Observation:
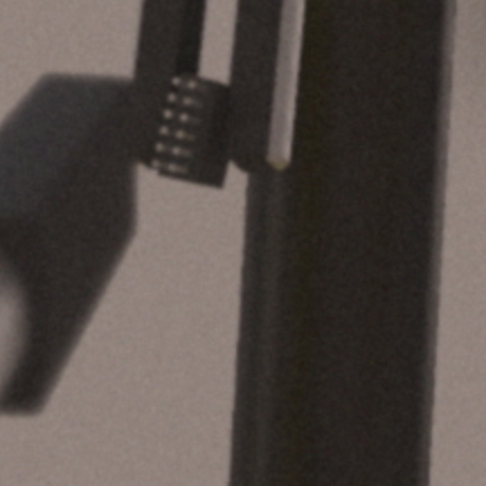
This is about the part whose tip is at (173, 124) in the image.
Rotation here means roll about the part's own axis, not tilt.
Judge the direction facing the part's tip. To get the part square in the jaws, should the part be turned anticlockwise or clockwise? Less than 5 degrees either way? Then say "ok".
Anticlockwise
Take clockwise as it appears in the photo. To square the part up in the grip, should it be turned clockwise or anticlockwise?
Anticlockwise
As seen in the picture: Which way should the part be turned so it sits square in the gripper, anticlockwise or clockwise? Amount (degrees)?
Anticlockwise, 10.9 degrees
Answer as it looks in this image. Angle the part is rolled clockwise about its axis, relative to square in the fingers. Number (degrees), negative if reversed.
10.9
